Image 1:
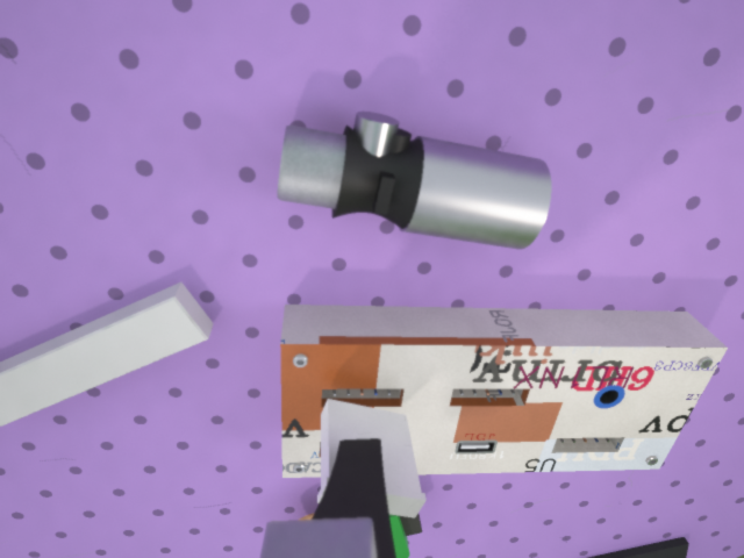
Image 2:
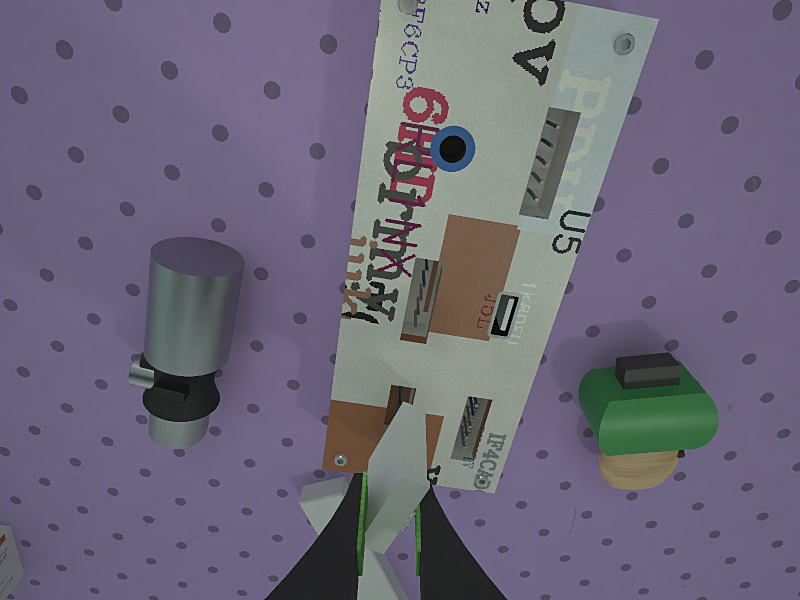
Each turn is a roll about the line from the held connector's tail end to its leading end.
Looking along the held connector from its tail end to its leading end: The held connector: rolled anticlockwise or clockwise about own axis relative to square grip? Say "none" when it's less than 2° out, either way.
clockwise

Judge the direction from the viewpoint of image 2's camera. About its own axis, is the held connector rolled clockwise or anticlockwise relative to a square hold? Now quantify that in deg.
25° clockwise

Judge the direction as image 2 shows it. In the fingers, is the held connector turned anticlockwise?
no

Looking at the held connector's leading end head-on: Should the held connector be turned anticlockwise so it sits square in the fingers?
no
